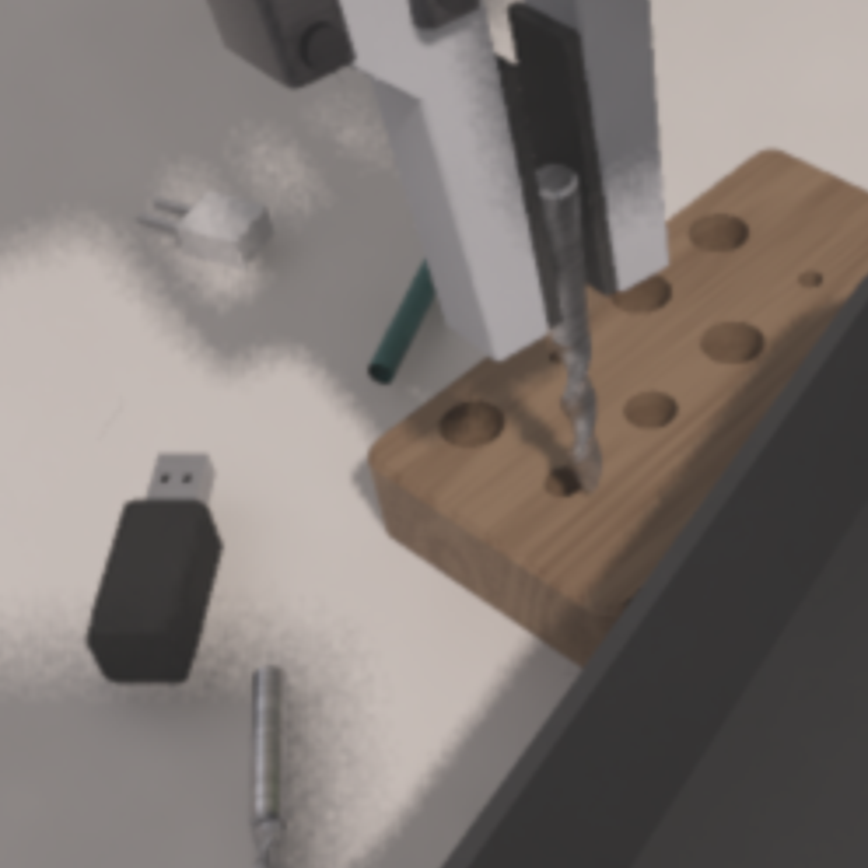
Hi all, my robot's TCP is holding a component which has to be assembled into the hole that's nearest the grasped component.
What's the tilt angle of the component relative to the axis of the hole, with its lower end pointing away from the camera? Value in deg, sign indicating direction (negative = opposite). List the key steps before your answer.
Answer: Lower end at (586, 478)
50 mm back along its center line: (560, 236)
If it were straight, that would be at (551, 180)
The difference has a component of 49.8 px toward the camera
At about 5.25 px/mm, that's 49.8 / 5.25 = 9.5 mm
Its upper end leans asin(9.5 / 50) = 11° that way, so its lower end points away from the camera
Answer: 11
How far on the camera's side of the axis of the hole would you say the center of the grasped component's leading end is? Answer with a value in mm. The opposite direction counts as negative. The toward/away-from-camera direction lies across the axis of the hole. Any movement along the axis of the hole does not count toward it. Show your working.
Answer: Lower end at (586, 478), hole at (563, 481)
Gap along the axis ≈ 2.3 mm
Pushed straight in, it lands at (587, 490)
Its miss has a component of 11.9 px toward the camera
Scale that way ≈ 4.94 px/mm
Offset = 11.9 / 4.94 = 2.4 mm
Answer: 2.4
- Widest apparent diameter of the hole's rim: 40 px
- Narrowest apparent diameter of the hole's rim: 29 px
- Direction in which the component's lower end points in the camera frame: [0.03, 0.42, 0.91]
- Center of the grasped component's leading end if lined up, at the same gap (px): (562, 469)
